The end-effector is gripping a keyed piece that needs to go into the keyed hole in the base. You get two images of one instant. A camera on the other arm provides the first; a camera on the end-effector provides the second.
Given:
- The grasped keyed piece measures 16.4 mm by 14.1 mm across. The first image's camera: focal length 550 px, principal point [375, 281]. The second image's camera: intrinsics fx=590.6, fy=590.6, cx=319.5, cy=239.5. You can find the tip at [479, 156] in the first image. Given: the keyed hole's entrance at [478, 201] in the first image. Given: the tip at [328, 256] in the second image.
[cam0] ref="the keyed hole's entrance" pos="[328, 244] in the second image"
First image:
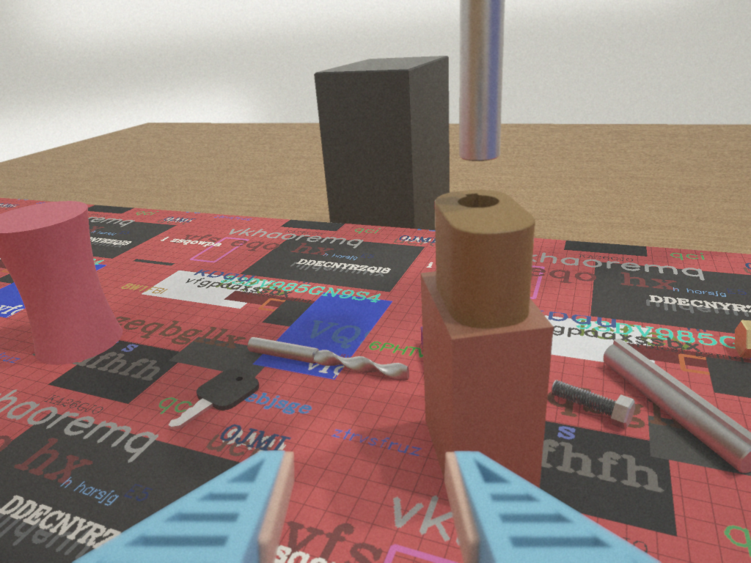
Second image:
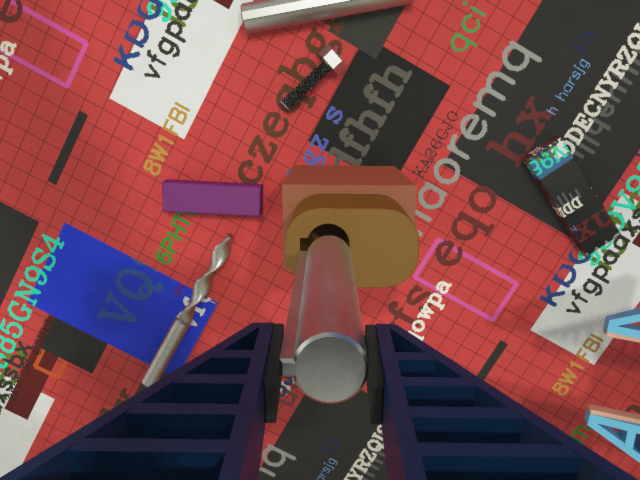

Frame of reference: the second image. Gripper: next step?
It's lined up and straight, so push it straight in.
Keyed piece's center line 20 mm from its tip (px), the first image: [480, 97]
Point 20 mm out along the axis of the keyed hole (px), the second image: [328, 259]
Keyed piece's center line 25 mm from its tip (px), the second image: [329, 278]
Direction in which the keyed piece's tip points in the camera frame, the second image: [0.01, -0.22, 0.98]
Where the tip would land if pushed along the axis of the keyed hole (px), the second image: [328, 244]
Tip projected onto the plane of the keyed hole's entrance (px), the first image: [478, 201]
